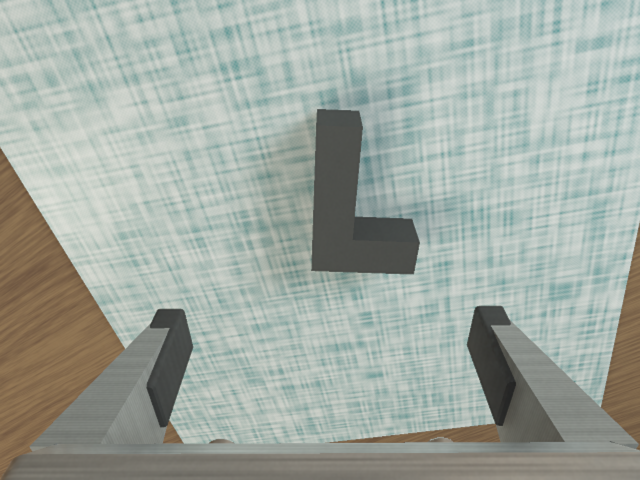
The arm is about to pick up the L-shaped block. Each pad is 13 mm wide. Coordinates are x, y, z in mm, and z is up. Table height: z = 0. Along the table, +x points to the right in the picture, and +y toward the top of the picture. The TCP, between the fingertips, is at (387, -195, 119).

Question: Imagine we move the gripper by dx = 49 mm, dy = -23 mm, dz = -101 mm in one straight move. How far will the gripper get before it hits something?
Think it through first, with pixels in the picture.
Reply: Path of the gripper's tip: (329, 327) to (426, 218)
Height above the table: 119 mm to 18 mm
After 109 mm, a finger hits the L-shaped block at (341, 209).
Answer: About 109 mm

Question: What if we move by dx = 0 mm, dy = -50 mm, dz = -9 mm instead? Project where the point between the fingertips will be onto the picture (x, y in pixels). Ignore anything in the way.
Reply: (327, 413)

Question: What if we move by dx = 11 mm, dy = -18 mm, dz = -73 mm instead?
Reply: (352, 240)

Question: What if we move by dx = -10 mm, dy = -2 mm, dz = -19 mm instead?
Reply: (297, 289)
